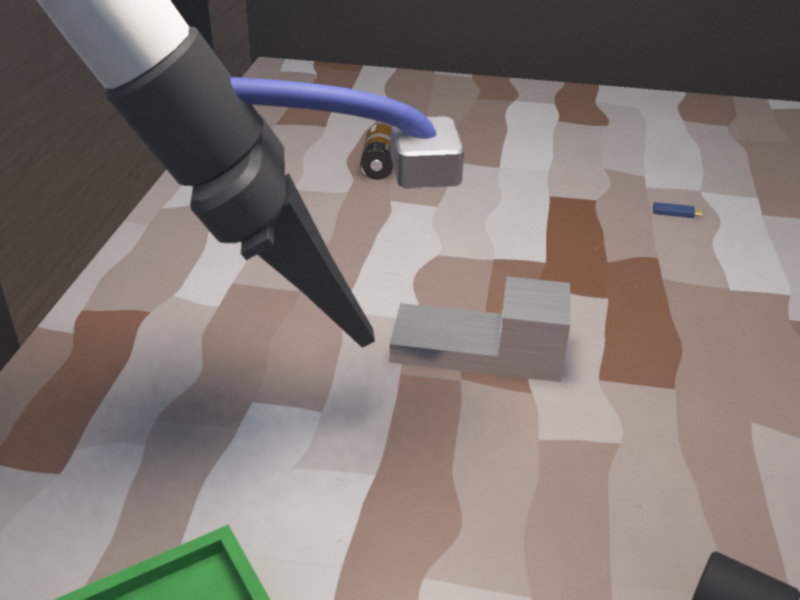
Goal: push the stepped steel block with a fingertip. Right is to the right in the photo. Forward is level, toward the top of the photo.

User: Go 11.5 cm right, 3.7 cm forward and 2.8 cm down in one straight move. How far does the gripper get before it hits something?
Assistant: About 9.7 cm
